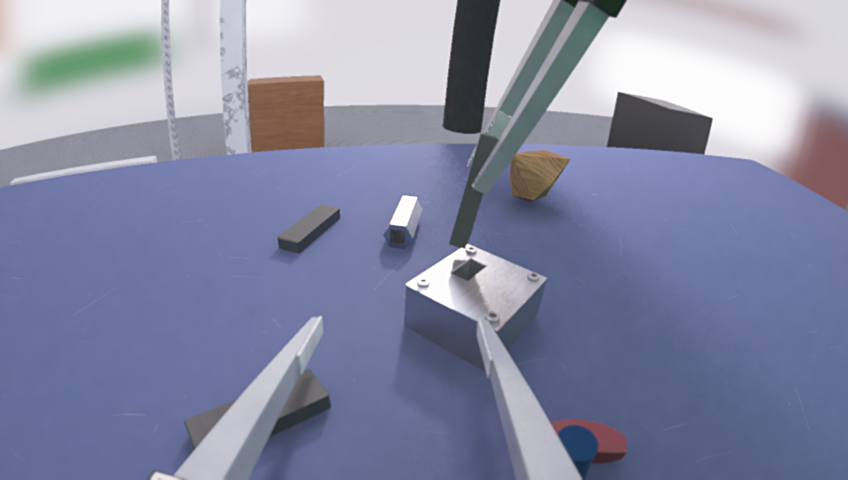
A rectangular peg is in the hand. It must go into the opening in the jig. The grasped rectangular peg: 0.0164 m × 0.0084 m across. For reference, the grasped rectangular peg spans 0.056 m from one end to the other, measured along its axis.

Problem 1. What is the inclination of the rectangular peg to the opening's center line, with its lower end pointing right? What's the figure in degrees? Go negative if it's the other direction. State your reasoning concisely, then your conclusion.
Lower end at (459, 243)
50 mm back along its center line: (487, 146)
If it were straight, that would be at (470, 146)
The difference has a component of 16.7 px right
At about 2.16 px/mm, that's 16.7 / 2.16 = 7.7 mm
Its back end leans asin(7.7 / 50) = 9° that way, so its lower end points left
Answer: -9
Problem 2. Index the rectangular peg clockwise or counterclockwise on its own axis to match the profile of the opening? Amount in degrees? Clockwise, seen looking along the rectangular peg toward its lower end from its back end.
23° clockwise
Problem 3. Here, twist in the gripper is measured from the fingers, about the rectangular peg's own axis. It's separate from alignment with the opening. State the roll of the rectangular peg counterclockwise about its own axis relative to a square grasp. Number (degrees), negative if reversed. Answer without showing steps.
-17
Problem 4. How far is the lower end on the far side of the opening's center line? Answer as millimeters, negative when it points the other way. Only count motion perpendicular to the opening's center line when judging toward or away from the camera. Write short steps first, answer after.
Lower end at (459, 243), opening at (469, 268)
Gap along the axis ≈ 7.6 mm
Pushed straight in, it lands at (457, 256)
Its miss has a component of 11.1 px away from the camera
Scale that way ≈ 1.04 px/mm
Offset = 11.1 / 1.04 = 10.7 mm
Answer: 10.7
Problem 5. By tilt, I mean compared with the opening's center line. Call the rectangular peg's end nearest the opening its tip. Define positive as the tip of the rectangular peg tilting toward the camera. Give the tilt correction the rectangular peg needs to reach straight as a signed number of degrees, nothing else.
-12
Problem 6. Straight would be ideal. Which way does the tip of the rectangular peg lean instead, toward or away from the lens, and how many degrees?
Toward the lens, 12°
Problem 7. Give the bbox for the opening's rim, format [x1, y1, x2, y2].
[450, 258, 486, 280]
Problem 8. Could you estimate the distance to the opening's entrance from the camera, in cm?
20.1 cm
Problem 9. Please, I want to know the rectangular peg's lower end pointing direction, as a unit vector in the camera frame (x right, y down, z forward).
[-0.25, 0.92, 0.30]
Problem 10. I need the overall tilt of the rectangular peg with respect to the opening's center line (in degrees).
15
